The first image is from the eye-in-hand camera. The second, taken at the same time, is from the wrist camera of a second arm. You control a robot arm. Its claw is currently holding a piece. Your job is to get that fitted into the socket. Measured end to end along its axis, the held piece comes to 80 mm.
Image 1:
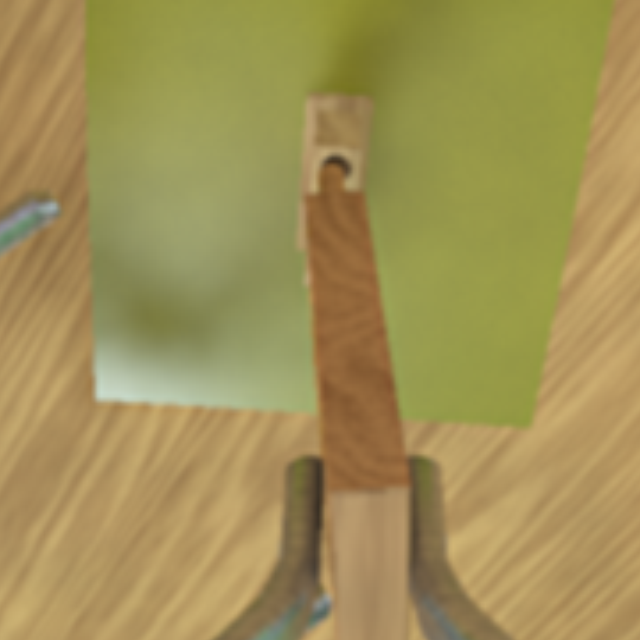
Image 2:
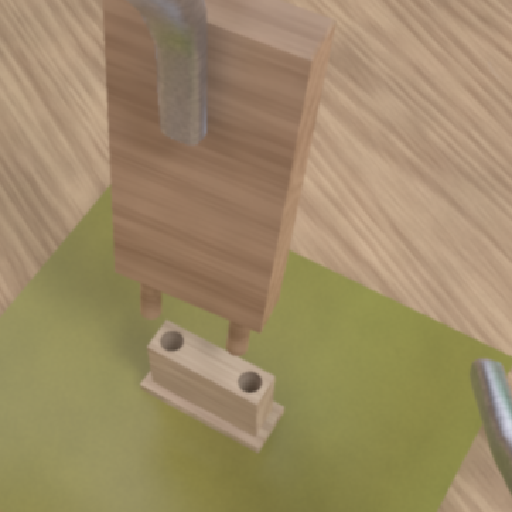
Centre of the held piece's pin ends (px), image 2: (193,330)
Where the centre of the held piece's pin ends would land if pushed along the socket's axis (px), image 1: (333,199)
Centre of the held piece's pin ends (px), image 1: (331,226)
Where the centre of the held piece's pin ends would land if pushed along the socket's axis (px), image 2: (194,353)
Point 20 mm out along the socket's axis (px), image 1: (329,278)
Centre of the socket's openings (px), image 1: (331,219)
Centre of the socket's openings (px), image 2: (210,361)
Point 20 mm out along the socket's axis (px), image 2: (208,311)
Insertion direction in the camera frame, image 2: [0.00, 0.48, 0.88]
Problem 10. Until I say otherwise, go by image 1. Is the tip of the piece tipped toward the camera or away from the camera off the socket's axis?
Toward
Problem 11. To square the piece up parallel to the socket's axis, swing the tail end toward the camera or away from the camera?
Toward
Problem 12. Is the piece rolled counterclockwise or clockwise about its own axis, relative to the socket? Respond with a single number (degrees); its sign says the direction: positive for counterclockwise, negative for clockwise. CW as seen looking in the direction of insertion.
+6
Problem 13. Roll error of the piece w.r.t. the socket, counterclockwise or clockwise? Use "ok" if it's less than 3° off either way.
Counterclockwise
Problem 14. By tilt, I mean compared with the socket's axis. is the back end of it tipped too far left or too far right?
right
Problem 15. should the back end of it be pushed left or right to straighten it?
left
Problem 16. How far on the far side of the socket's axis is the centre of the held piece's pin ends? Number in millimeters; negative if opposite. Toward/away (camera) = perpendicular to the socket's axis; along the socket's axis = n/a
-3.8
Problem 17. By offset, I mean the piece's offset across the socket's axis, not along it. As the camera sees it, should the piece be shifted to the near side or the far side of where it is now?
the far side
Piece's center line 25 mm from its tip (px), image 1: (341,313)
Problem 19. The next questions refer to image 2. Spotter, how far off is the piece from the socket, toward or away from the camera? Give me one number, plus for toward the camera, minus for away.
-2.1 mm
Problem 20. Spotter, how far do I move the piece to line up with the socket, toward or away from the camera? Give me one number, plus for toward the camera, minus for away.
+2.1 mm
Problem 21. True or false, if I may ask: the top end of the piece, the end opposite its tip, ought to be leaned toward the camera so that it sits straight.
True
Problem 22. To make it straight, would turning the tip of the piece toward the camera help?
No
